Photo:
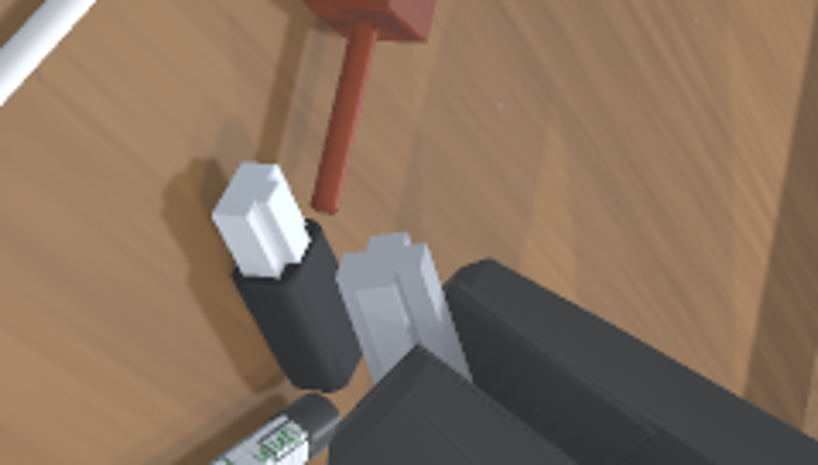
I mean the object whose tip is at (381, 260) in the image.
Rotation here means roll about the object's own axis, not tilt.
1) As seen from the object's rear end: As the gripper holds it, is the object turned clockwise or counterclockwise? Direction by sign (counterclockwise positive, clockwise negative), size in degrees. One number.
-15
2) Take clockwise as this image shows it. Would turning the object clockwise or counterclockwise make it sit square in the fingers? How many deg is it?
Clockwise, 15 degrees
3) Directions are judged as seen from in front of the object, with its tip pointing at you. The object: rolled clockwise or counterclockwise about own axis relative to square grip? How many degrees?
Counterclockwise, 15 degrees
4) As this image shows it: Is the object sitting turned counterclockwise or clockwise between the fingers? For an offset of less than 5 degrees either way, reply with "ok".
Counterclockwise
